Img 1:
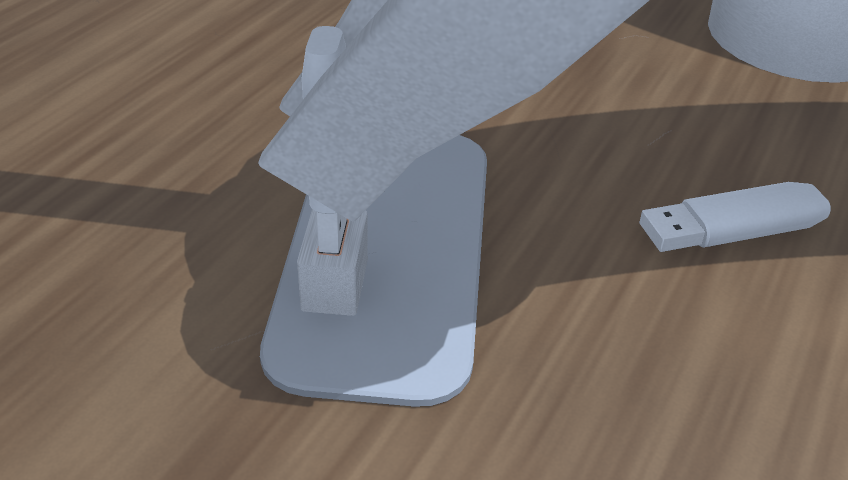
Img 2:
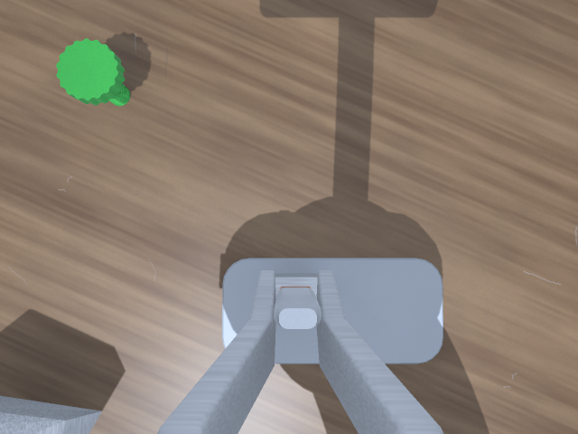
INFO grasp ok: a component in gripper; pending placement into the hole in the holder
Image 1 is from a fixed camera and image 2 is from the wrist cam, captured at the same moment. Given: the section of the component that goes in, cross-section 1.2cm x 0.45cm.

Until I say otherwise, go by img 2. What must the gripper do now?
It's lined up and straight, so guide it straight in.
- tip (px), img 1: [332, 235]
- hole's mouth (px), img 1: [333, 236]
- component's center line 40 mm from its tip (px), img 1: [326, 82]
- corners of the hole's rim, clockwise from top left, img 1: [327, 218], [347, 219], [339, 254], [318, 253]
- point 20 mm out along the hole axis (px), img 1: [330, 164]
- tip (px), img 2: [295, 292]
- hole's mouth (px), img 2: [295, 293]
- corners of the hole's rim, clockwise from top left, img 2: [280, 287], [310, 287], [310, 298], [280, 298]
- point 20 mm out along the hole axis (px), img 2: [296, 301]
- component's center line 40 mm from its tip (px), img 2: [297, 312]
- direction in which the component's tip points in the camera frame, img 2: [0.00, 0.03, 1.00]
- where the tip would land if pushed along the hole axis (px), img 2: [295, 292]
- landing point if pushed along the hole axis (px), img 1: [333, 236]

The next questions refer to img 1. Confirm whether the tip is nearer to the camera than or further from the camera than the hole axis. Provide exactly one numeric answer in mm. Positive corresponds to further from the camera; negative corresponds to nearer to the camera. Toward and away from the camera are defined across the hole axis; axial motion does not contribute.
0.0
